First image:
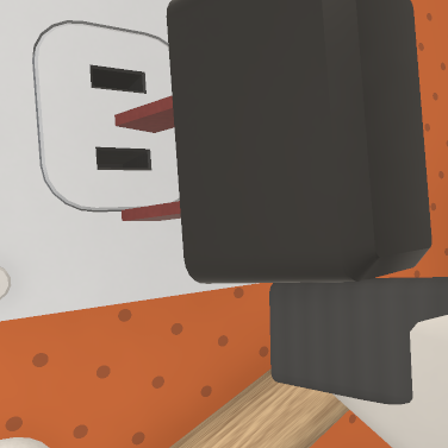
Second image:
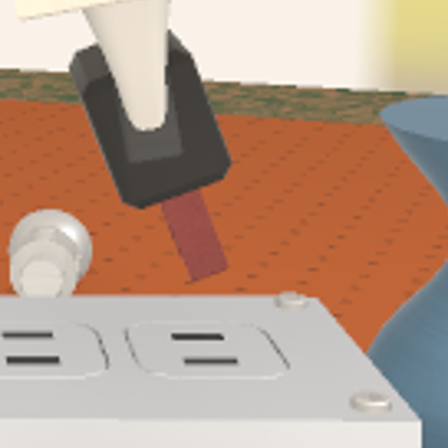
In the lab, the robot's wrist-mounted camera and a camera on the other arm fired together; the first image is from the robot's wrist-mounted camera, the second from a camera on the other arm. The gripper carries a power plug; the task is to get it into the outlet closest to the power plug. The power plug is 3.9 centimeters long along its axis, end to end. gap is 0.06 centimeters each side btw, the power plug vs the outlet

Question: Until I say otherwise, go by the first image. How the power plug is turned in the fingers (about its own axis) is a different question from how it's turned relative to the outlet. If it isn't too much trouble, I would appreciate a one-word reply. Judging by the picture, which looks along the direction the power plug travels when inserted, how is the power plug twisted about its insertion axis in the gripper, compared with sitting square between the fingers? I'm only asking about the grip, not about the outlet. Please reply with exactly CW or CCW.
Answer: CCW

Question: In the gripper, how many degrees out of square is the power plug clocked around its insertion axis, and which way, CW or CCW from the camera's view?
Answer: 5° CCW

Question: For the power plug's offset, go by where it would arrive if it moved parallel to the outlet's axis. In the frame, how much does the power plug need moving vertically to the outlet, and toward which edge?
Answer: 9.6 mm, toward the top edge

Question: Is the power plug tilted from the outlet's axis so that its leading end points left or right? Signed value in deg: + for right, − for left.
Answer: -21

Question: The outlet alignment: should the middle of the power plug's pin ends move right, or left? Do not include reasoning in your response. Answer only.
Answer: right

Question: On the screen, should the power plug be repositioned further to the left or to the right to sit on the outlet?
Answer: It should be repositioned further to the right.

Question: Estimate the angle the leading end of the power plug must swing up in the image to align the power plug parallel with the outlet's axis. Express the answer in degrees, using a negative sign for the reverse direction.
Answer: 4

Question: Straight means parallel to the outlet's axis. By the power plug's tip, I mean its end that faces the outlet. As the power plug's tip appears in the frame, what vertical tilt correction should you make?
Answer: Tip tilted up

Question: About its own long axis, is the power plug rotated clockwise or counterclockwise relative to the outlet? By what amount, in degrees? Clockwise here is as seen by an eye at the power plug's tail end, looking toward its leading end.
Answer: 1° clockwise

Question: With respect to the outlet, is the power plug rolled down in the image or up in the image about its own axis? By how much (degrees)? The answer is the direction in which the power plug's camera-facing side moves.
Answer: 1° up

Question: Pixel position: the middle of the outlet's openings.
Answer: [121, 119]

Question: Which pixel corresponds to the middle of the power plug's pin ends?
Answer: [136, 170]

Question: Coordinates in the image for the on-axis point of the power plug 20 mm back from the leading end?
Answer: [246, 145]

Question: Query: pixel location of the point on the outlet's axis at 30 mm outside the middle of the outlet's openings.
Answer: [192, 61]

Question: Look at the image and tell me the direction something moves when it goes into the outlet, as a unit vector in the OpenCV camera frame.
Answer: [-0.59, 0.01, 0.81]

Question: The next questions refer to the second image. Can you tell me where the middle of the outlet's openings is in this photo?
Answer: [203, 348]

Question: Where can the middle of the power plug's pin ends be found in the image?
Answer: [204, 262]

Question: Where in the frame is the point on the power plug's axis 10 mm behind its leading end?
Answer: [183, 208]

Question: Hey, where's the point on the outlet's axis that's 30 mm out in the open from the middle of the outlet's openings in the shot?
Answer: [208, 166]

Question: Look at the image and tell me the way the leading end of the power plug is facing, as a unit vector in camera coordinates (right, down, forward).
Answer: [0.38, 0.91, 0.16]

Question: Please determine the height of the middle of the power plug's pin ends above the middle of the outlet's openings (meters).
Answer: 0.0116

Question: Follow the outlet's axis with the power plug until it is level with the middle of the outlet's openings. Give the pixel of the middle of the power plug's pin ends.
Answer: [202, 330]

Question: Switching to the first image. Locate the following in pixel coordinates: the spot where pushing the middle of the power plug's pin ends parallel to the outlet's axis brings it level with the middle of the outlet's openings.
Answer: [116, 179]
